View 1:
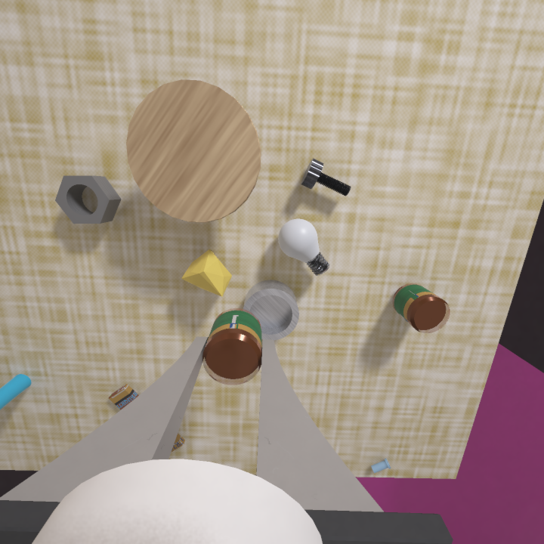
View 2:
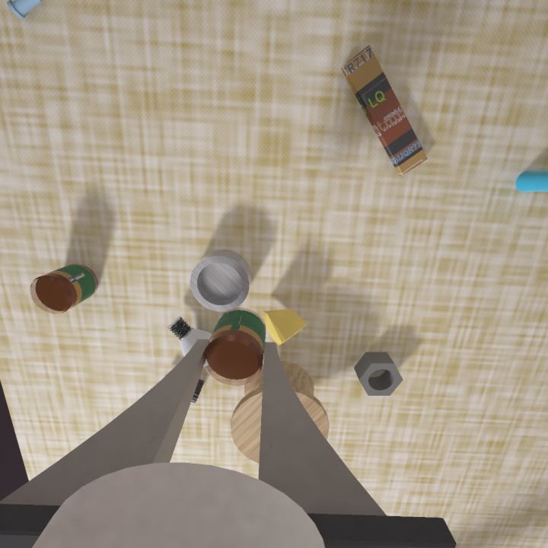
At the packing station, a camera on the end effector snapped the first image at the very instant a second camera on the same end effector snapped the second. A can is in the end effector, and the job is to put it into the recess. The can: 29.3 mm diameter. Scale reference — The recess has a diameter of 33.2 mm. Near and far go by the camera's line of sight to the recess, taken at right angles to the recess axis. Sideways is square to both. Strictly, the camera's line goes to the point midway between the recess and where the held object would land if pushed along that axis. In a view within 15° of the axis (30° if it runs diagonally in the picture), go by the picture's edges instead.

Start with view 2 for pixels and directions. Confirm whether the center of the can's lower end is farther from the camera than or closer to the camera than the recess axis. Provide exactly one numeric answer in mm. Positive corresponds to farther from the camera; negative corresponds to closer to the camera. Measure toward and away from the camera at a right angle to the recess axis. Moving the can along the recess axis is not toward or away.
3.2
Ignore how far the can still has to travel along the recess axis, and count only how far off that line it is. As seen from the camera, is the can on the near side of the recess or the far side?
far
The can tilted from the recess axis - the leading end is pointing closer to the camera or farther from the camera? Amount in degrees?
1 degree closer
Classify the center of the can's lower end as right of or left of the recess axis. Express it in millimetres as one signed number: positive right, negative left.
23.8
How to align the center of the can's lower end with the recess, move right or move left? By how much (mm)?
23.8 mm left
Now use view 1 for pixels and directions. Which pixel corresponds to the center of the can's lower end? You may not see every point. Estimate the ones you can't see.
(237, 329)
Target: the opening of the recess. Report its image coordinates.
(270, 315)
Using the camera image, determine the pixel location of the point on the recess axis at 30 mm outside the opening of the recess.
(271, 334)
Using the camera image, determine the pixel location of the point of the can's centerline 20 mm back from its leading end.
(234, 346)
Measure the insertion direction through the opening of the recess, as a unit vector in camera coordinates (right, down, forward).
[-0.02, -0.28, 0.96]
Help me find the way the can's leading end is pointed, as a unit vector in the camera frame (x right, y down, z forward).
[-0.04, -0.27, 0.96]
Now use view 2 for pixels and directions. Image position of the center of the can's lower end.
(241, 328)
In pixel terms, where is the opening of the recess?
(219, 284)
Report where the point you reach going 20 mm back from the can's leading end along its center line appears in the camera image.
(236, 347)
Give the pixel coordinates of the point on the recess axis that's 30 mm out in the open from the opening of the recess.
(210, 300)
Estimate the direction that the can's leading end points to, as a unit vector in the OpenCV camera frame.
[0.03, -0.32, 0.95]
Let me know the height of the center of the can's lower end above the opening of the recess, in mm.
44.6
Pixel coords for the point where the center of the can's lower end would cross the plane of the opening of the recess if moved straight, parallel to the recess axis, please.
(248, 299)
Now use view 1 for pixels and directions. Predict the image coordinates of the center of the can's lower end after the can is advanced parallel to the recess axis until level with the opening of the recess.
(243, 301)
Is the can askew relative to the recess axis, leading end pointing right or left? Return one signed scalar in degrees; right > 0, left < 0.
-1
